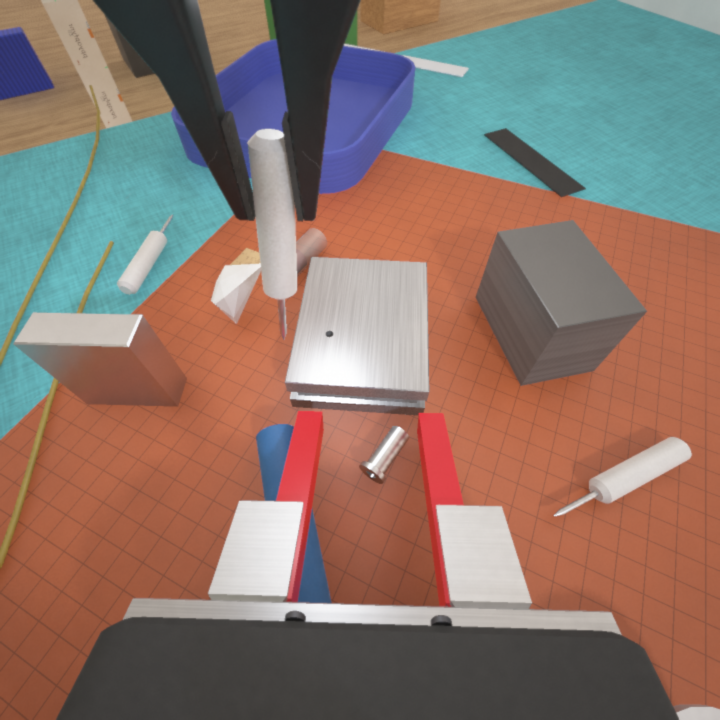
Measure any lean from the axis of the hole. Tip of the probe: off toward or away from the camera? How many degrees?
Toward, 7°
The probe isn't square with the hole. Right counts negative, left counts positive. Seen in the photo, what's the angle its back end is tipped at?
-7°
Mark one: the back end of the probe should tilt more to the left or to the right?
left
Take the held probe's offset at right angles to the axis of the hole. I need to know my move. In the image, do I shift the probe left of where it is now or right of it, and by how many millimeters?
Right of it, 18 mm
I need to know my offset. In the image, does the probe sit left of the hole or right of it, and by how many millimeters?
Left of it, 18 mm
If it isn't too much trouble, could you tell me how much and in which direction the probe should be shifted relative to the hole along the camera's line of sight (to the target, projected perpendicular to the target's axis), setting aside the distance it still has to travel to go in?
22 mm away from the camera
